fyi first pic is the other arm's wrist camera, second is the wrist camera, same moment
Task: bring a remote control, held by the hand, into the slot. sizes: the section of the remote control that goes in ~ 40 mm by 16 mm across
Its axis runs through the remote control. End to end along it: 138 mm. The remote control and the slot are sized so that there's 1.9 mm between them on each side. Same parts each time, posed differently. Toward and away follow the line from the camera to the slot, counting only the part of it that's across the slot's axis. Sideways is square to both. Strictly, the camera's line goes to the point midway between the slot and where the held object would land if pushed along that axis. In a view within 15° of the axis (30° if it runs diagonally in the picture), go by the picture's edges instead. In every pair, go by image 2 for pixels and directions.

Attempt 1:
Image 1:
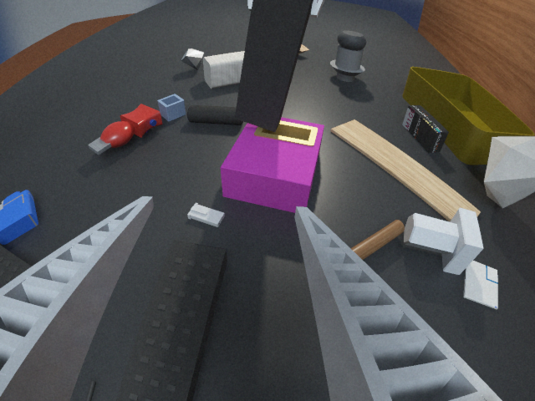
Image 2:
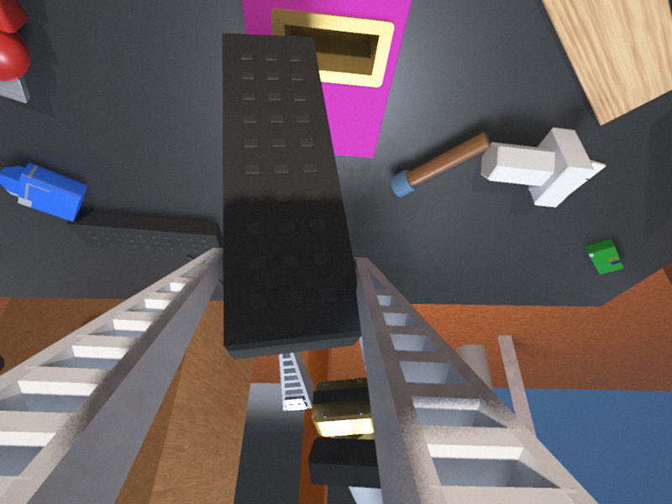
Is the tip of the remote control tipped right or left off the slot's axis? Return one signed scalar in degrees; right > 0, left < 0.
-10
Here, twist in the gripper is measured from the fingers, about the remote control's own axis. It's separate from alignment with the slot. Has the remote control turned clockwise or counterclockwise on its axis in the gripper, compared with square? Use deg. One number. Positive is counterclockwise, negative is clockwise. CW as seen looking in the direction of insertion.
-3
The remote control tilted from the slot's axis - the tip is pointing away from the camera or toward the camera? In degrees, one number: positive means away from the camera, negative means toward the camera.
-4
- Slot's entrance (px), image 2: (330, 51)

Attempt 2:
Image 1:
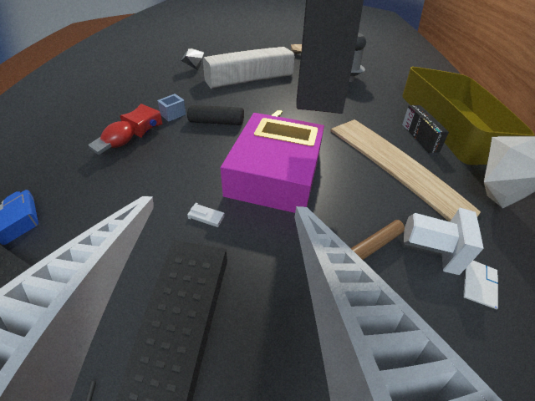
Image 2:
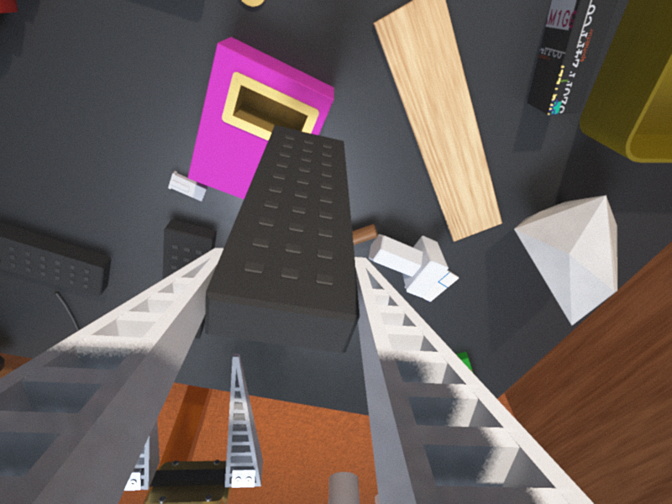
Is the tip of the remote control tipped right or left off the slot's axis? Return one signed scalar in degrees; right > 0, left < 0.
0
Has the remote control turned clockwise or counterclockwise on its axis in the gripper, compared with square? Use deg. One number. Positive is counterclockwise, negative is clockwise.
-8
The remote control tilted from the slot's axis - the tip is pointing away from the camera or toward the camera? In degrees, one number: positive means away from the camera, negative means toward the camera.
0
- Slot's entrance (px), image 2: (270, 115)

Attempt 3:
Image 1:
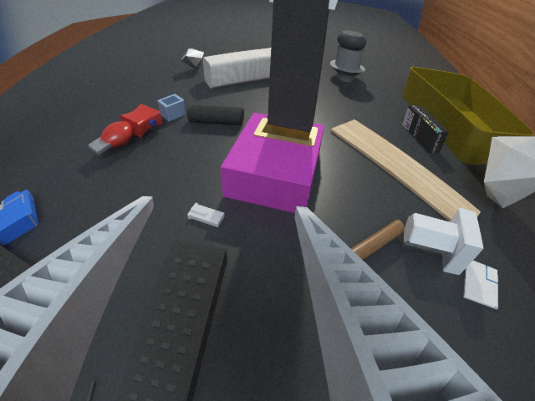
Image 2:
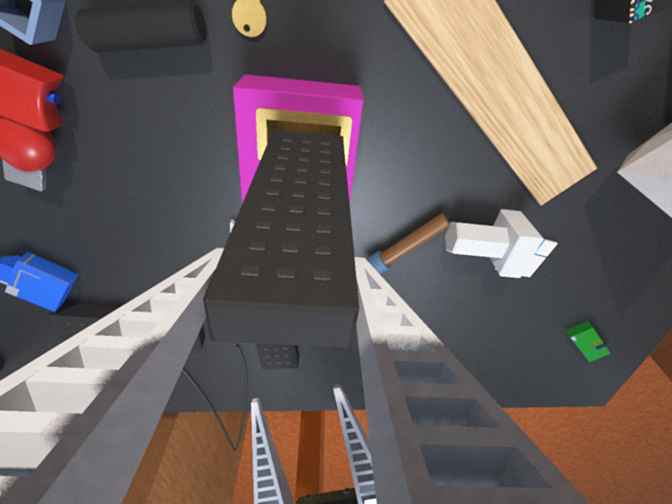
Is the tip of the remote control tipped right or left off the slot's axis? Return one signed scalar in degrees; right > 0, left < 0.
0
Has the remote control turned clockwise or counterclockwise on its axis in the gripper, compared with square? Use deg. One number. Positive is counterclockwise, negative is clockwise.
0
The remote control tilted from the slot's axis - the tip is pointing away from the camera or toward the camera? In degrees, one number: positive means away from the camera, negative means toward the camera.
+1
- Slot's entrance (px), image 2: (303, 139)

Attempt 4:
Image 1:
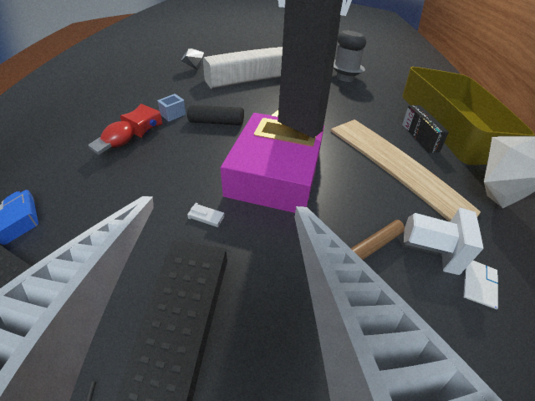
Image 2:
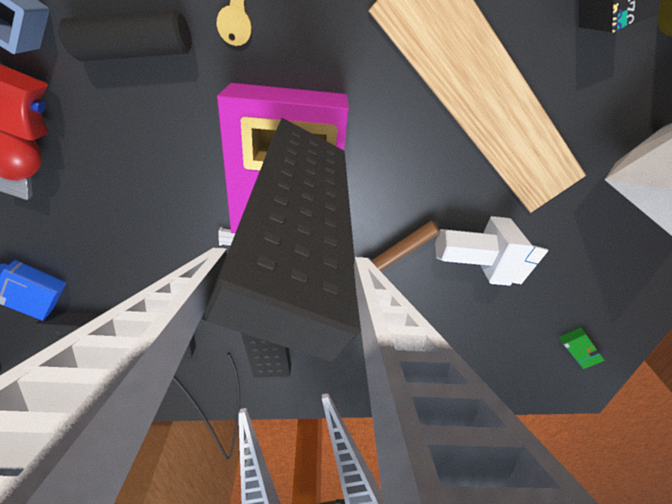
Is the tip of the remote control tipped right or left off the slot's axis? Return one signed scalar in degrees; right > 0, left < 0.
0
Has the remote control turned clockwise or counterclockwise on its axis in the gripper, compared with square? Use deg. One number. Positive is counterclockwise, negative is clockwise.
-23
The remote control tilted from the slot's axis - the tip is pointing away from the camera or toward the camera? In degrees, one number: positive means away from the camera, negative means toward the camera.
0
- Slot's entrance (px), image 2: (289, 147)

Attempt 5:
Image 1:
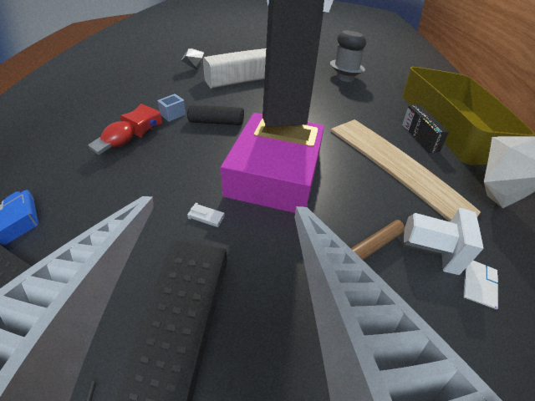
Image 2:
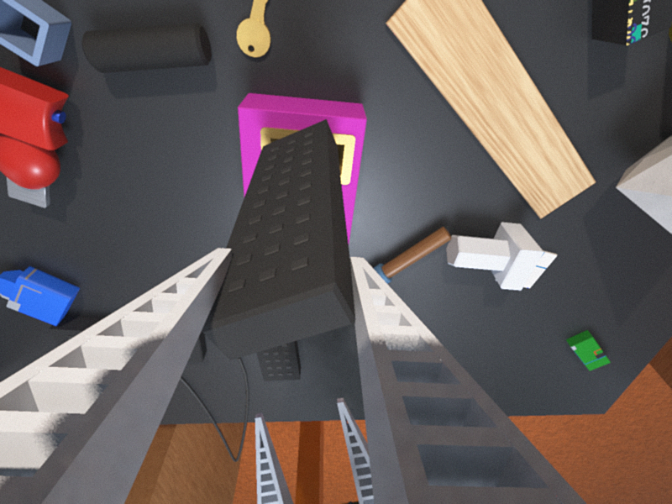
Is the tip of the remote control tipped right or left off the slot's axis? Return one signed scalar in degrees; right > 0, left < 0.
-1
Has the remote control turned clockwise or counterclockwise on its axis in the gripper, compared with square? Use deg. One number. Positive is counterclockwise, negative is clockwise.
+27
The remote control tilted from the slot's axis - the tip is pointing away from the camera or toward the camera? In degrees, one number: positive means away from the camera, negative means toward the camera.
0
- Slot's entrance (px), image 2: (307, 157)
